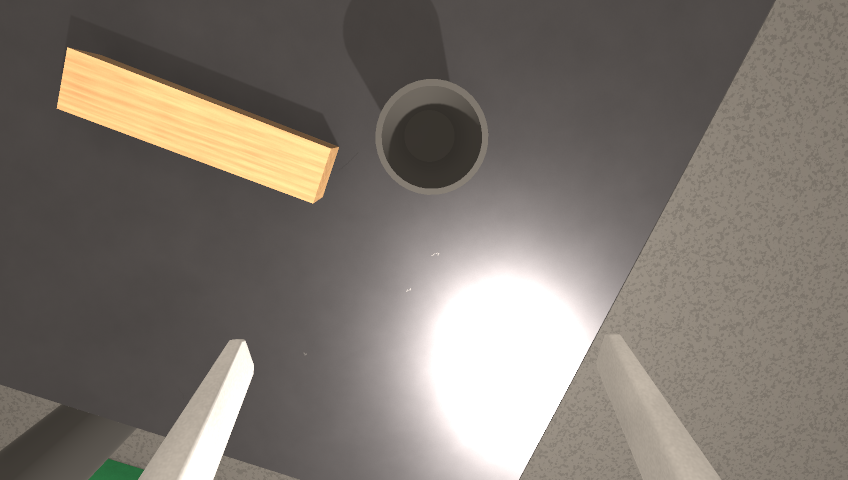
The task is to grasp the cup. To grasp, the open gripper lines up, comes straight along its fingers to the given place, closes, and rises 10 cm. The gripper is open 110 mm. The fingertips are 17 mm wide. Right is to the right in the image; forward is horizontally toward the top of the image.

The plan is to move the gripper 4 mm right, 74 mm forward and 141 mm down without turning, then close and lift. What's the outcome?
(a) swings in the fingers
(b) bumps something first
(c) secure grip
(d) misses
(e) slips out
c

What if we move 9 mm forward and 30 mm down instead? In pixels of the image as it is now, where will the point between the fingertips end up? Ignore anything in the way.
(424, 288)

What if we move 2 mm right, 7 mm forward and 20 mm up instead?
(432, 363)

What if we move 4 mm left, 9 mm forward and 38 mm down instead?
(414, 282)

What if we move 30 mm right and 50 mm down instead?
(494, 293)

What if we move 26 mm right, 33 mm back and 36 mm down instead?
(486, 380)

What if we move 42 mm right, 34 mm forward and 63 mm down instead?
(520, 208)

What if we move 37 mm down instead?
(424, 304)
